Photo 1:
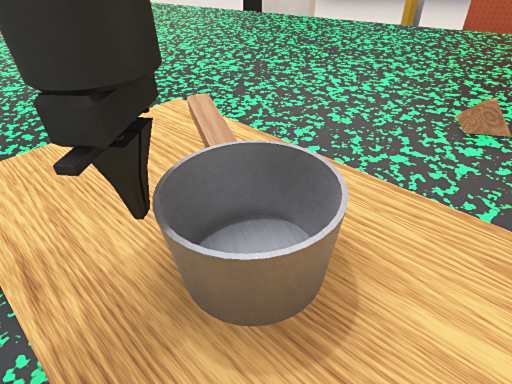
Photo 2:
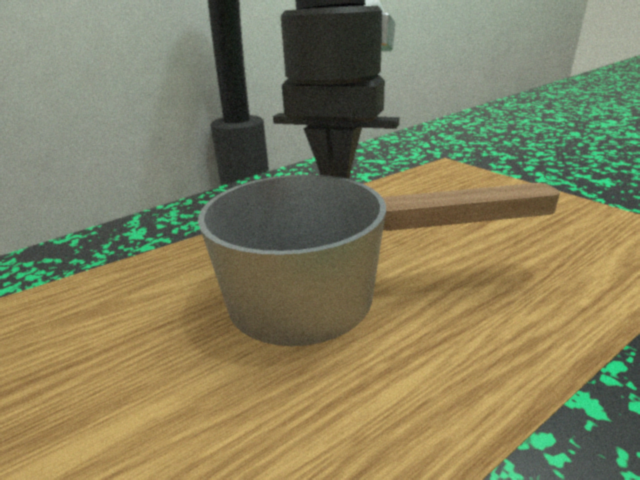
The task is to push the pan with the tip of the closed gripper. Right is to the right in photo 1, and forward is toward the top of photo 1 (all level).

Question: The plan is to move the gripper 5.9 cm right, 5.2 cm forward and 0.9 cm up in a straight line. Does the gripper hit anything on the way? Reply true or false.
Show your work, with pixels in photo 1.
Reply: Path of the gripper's tip: (143, 214) to (230, 161)
Height above the table: 3.6 cm to 4.5 cm
After 2.4 cm, a finger hits the pan at (166, 172).
Answer: true
